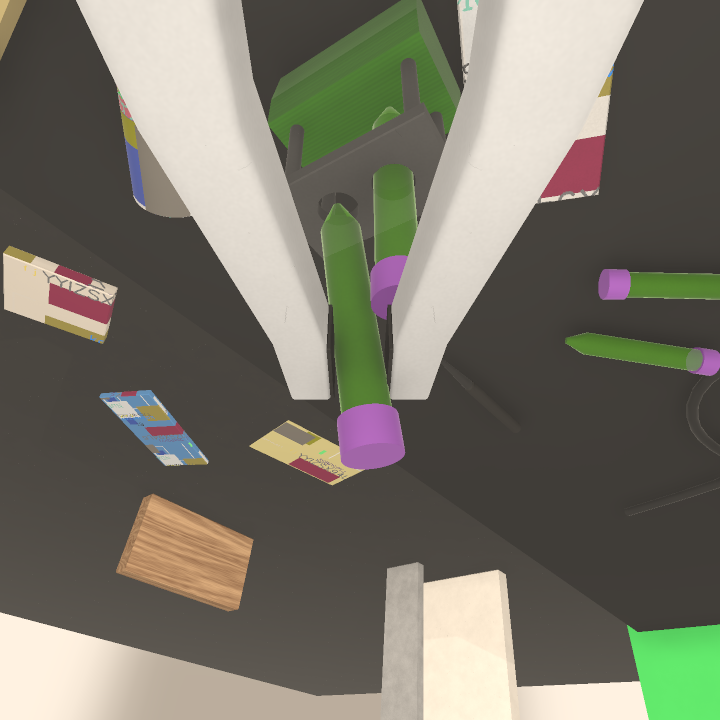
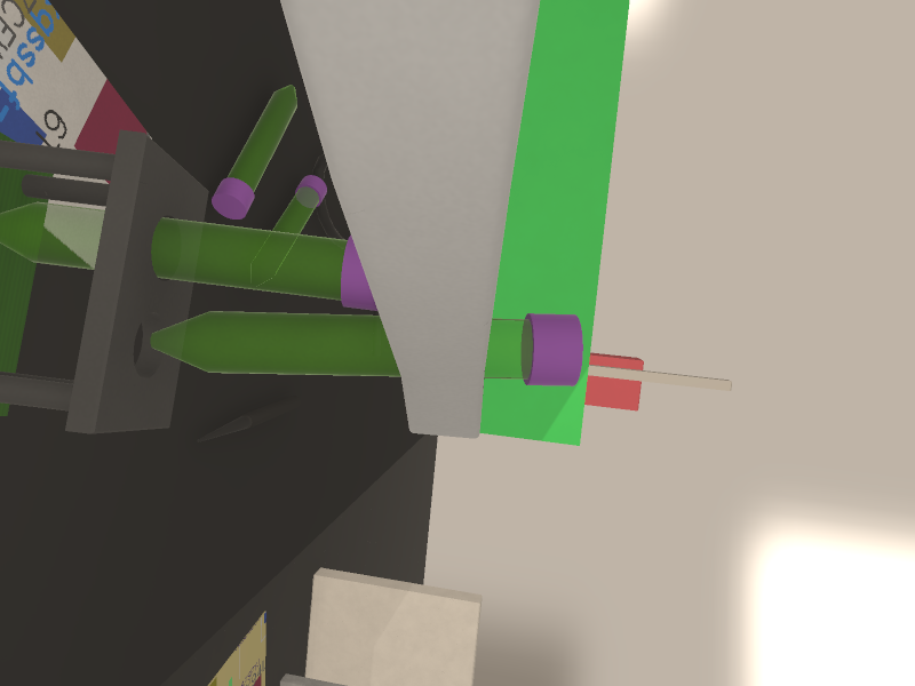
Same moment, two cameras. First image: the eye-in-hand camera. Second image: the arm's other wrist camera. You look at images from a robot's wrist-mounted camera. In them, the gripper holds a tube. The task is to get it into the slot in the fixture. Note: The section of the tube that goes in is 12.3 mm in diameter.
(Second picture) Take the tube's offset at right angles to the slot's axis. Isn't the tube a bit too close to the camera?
Yes
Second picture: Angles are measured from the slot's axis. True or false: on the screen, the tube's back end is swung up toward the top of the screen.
True
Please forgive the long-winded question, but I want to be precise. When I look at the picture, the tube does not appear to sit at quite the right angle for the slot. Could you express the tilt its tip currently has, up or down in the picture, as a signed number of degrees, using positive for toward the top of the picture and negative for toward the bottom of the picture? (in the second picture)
-6°
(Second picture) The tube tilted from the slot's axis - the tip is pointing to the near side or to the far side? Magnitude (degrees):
near side, 4°
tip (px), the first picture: [337, 207]
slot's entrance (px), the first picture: [338, 209]
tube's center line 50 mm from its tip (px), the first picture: [355, 335]
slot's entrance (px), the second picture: [150, 345]
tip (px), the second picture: [153, 340]
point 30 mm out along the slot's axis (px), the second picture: [299, 363]
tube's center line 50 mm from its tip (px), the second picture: [407, 346]
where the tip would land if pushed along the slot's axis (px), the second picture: [147, 339]
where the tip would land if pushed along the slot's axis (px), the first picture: [337, 204]
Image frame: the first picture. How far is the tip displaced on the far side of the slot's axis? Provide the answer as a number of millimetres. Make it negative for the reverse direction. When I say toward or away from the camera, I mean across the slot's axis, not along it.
-2.1
